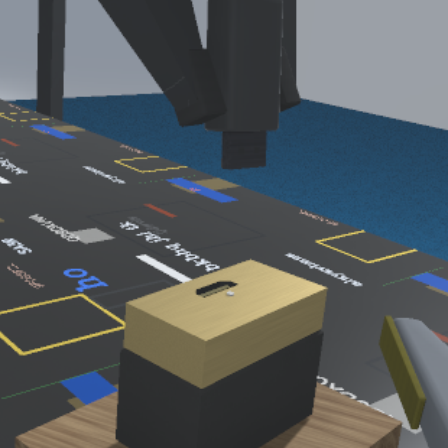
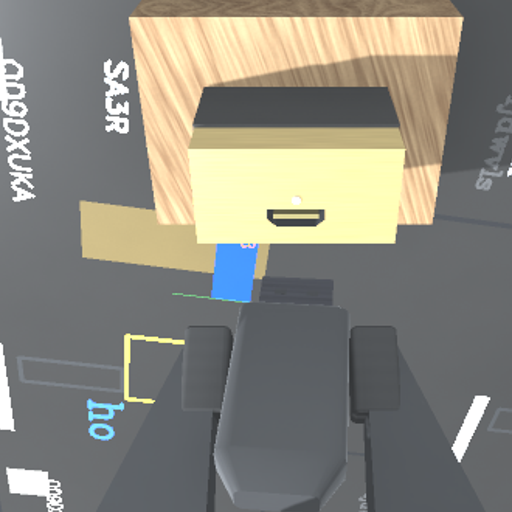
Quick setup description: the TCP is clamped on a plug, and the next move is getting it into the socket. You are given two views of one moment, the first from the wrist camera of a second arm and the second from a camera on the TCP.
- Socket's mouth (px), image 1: (215, 288)
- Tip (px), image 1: (241, 167)
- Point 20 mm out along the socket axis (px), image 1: (221, 215)
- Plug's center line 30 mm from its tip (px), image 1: (245, 42)
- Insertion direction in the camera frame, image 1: [-0.06, 0.96, 0.29]
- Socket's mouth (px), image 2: (296, 218)
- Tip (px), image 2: (298, 285)
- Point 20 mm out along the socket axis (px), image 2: (296, 265)
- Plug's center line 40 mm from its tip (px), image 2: (280, 467)
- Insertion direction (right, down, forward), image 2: [0.00, -0.59, 0.81]
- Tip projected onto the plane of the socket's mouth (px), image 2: (296, 201)
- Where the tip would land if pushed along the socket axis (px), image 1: (228, 293)
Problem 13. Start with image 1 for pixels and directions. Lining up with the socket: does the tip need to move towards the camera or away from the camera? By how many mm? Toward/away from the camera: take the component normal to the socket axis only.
Away, 2.9 mm
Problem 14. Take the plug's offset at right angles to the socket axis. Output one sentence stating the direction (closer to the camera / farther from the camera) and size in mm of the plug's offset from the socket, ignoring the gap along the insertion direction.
The plug is 2.9 mm closer to the camera.
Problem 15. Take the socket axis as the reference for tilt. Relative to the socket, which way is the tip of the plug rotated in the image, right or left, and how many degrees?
Right, 4 degrees
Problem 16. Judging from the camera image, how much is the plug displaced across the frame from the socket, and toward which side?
3.6 mm toward the right
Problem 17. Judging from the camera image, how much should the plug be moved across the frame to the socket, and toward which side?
3.6 mm toward the left
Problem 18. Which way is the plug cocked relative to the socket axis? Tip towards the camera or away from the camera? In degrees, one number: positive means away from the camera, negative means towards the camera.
-9
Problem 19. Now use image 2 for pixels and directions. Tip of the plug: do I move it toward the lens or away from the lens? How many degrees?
Away from the lens, 8°
